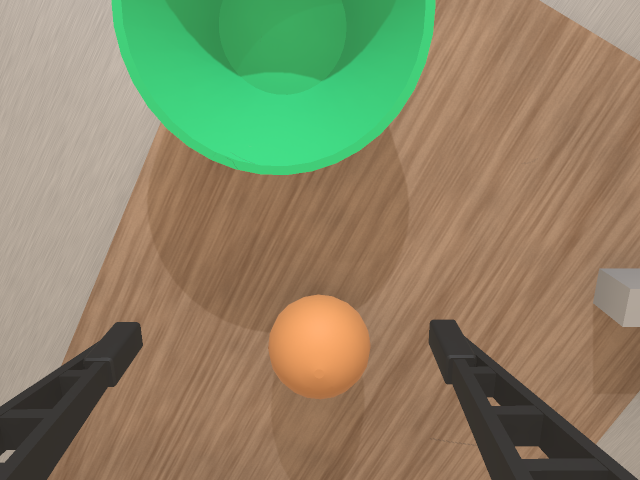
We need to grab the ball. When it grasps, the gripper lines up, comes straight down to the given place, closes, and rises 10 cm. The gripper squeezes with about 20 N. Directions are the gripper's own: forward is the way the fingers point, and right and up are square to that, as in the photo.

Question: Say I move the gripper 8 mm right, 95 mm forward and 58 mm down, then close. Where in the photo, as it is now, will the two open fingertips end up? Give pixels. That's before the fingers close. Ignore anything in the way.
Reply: (240, 347) and (397, 346)

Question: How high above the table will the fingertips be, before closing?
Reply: 27 mm

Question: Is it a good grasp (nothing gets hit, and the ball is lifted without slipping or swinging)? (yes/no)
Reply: yes
